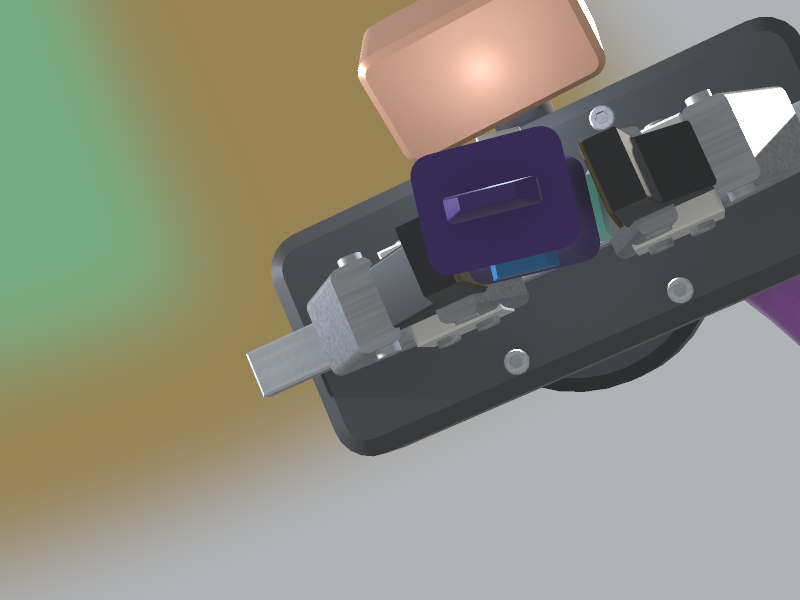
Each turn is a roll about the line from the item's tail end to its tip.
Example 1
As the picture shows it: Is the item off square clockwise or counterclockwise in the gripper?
Clockwise
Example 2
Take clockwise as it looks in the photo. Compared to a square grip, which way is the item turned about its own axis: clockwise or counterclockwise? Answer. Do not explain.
Clockwise
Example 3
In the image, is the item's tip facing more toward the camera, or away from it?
Toward
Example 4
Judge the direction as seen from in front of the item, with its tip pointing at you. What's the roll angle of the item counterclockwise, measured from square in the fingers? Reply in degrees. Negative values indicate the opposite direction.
-10.8
